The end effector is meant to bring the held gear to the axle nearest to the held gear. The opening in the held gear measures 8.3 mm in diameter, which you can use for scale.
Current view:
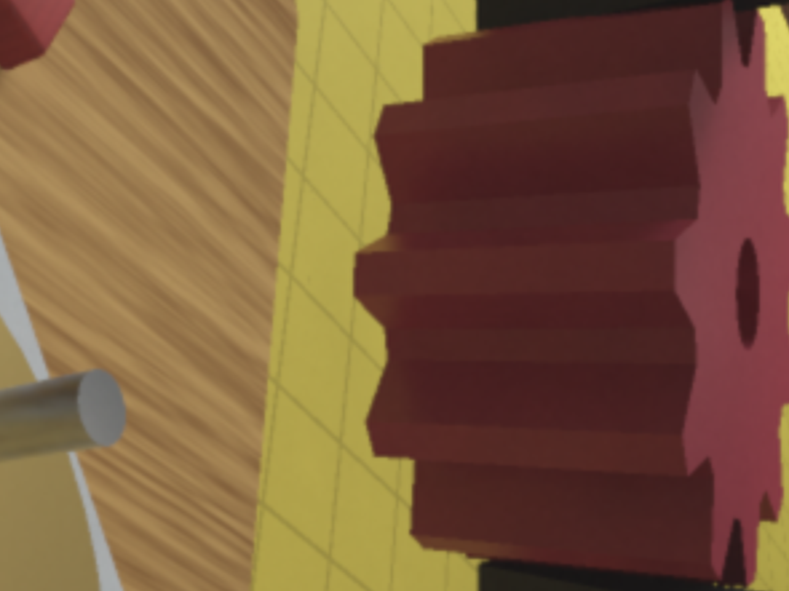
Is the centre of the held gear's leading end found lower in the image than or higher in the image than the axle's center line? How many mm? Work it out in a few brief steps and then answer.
Leading end at (465, 298), axle at (102, 407)
Gap along the axis ≈ 37.5 mm
Pushed straight on, it lands at (104, 374)
Its miss has a component of 32.0 px up in the image
Scale that way ≈ 9.98 px/mm
Offset = 32.0 / 9.98 = 3.2 mm
Answer: Higher, 3.2 mm

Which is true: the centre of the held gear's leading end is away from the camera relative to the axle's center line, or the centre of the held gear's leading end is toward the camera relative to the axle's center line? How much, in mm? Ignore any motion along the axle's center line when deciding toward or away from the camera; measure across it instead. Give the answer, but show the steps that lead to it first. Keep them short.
Leading end at (465, 298), axle at (102, 407)
Gap along the axis ≈ 37.5 mm
Pushed straight on, it lands at (104, 374)
Its miss has a component of 9.0 px away from the camera
Scale that way ≈ 5.86 px/mm
Offset = 9.0 / 5.86 = 1.5 mm
Answer: Away, 1.5 mm

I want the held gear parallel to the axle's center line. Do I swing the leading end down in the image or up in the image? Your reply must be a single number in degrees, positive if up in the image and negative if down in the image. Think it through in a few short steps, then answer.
Leading end at (465, 298)
20 mm back along its center line: (735, 294)
If it were straight, that would be at (729, 243)
The difference has a component of 51.1 px down in the image
At about 13.65 px/mm, that's 51.1 / 13.65 = 3.7 mm
Its tail end leans asin(3.7 / 20) = 11° that way, so its leading end points up in the image
Answer: -11

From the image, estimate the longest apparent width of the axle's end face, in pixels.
78 px

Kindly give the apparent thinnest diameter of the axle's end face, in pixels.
46 px

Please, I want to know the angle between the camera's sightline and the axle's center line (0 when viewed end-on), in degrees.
54°

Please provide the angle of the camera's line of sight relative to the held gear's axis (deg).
70°

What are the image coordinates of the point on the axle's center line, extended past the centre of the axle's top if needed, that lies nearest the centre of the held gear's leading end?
(466, 338)

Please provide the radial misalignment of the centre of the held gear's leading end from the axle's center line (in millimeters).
3.5 mm
